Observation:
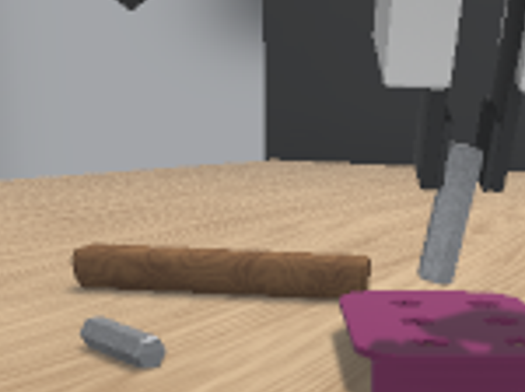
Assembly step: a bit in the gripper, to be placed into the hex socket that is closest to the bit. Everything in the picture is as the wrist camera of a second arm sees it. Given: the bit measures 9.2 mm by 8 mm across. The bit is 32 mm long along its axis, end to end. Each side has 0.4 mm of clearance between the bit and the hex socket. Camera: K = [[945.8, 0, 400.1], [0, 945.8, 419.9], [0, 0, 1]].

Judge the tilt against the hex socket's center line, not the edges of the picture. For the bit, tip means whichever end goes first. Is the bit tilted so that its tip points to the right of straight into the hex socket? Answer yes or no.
no
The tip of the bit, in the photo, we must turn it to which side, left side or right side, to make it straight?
right
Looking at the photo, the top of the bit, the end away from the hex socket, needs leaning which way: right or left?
left
